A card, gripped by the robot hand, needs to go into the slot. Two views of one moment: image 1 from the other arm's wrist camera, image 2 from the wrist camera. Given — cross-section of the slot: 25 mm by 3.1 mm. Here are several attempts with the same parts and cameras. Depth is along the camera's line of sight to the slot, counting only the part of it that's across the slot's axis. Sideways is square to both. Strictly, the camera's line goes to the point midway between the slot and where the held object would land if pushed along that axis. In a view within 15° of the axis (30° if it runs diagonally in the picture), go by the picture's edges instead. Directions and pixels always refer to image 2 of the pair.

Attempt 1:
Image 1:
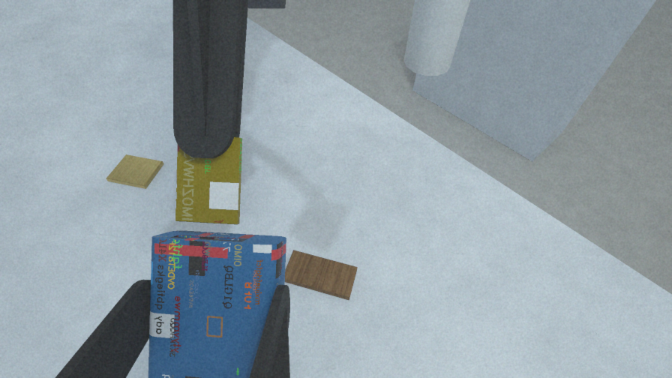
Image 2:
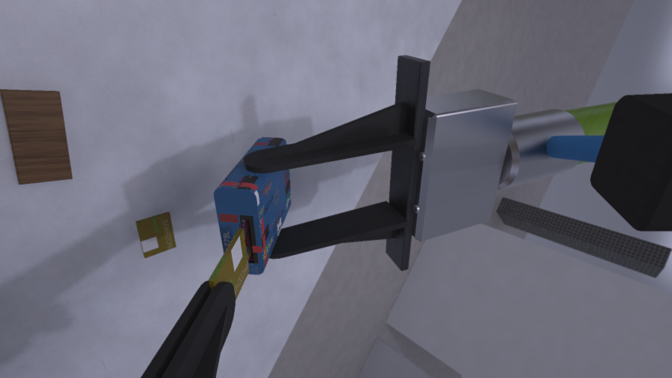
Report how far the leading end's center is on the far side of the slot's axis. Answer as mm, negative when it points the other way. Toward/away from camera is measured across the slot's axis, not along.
0
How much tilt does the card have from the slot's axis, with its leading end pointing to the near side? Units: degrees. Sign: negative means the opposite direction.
0.0
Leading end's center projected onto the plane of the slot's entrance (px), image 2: (248, 242)
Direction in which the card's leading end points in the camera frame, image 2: [0.10, -0.48, 0.87]
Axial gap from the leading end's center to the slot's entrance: 6 mm

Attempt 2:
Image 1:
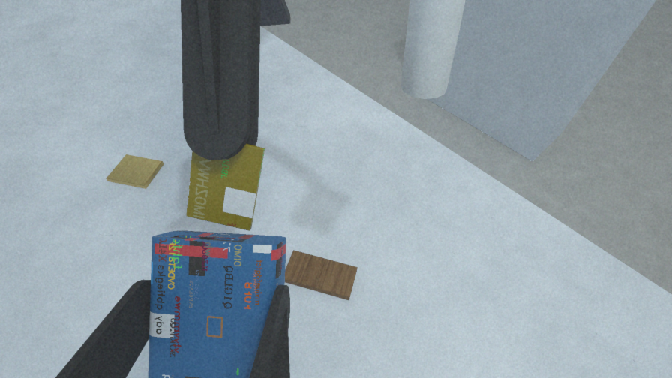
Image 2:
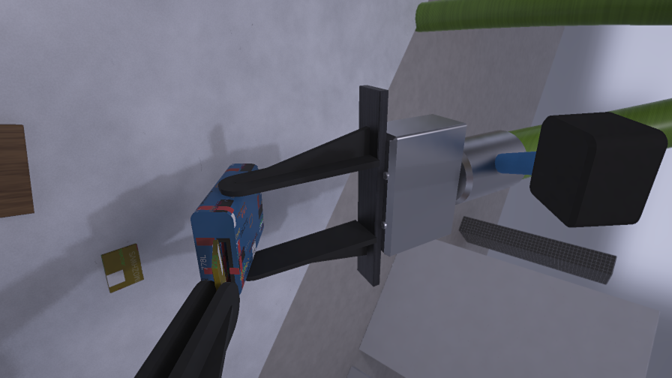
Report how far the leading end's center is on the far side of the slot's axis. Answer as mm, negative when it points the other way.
-4
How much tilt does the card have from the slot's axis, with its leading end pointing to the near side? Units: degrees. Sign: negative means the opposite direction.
-19.6
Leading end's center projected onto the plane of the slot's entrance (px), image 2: (224, 256)
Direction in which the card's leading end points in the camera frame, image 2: [-0.31, -0.18, 0.93]
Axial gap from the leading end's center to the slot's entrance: 6 mm

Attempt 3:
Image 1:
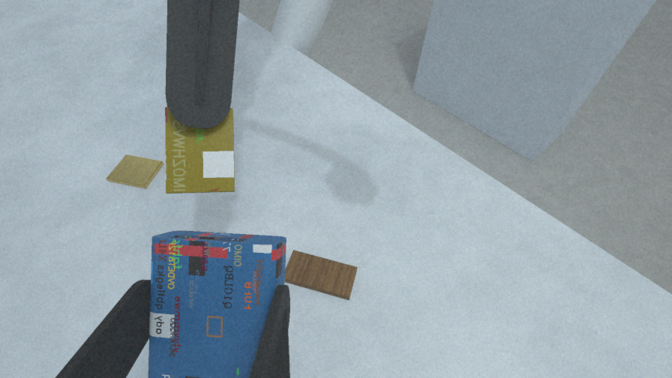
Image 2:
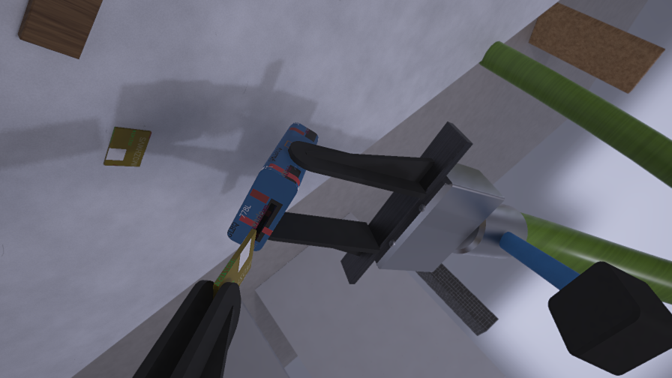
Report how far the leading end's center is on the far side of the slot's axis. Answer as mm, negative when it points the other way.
2
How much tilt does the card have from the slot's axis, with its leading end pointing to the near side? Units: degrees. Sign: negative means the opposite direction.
4.8
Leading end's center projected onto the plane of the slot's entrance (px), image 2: (262, 226)
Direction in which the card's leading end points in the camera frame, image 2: [0.22, -0.51, 0.83]
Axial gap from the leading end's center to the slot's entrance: 17 mm

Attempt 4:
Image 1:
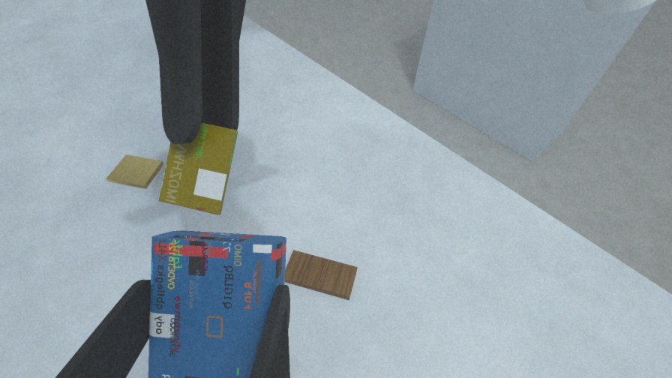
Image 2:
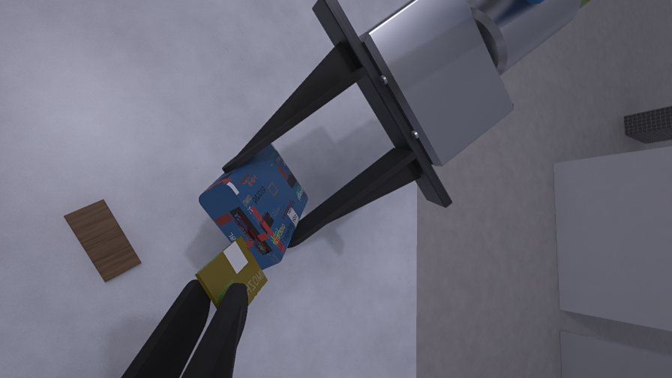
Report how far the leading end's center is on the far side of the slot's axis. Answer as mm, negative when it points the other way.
3
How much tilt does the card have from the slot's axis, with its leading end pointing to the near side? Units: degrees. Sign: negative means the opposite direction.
-3.8
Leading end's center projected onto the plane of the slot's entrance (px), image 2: (260, 244)
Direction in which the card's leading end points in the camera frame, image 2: [0.23, -0.30, 0.93]
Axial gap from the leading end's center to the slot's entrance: 11 mm

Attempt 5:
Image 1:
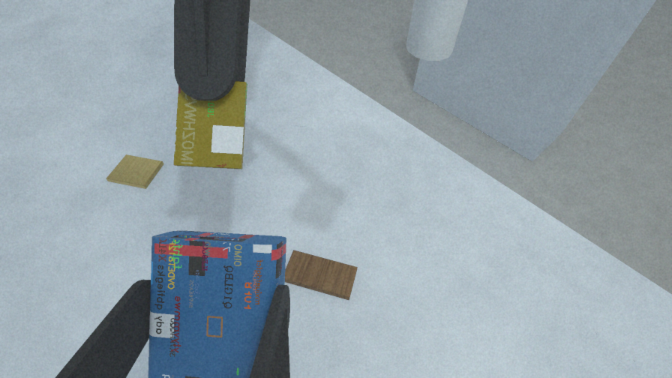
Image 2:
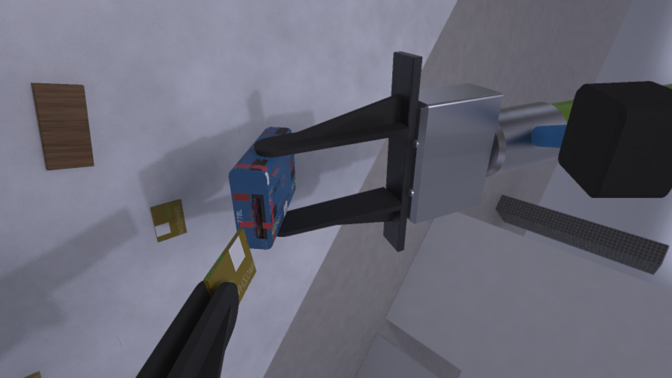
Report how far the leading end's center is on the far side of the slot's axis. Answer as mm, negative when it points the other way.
-2
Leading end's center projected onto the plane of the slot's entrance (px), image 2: (264, 217)
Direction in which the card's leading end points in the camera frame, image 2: [0.16, -0.48, 0.87]
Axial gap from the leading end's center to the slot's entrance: 26 mm

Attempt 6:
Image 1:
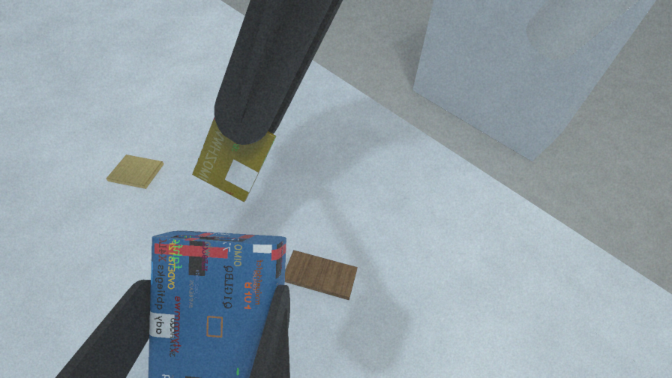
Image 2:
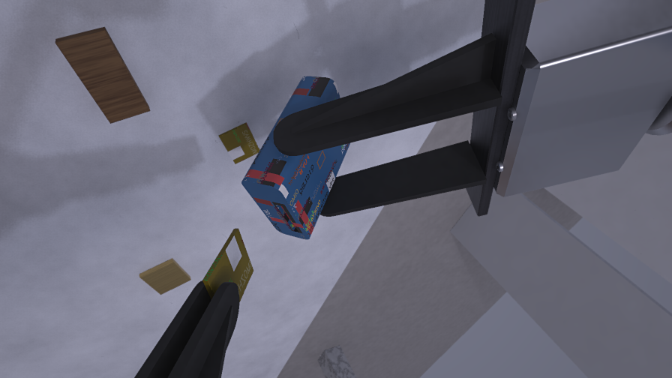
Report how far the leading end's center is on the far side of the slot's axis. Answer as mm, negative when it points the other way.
10
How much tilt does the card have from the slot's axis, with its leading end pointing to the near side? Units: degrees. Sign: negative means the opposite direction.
-34.1
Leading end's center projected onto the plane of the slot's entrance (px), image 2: (262, 215)
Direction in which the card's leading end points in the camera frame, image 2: [0.10, -0.48, 0.87]
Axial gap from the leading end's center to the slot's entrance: 18 mm
